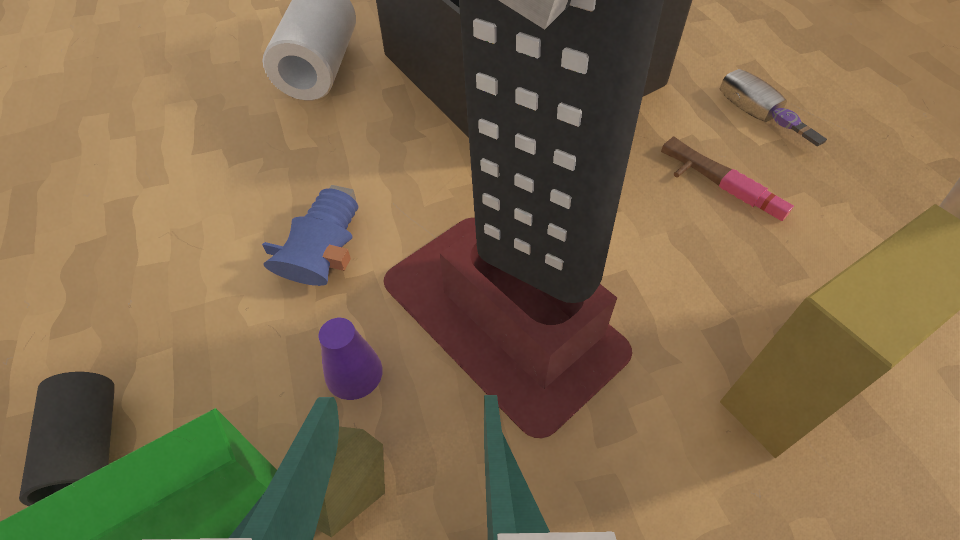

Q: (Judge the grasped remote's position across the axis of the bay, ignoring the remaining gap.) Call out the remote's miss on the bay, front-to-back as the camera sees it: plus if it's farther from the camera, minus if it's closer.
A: -3.5 mm
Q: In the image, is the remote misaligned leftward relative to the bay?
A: No
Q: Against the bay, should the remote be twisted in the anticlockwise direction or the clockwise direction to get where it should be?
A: clockwise
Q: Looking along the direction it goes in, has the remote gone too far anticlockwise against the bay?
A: Yes
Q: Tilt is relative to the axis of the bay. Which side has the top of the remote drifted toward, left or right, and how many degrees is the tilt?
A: Left, 2°
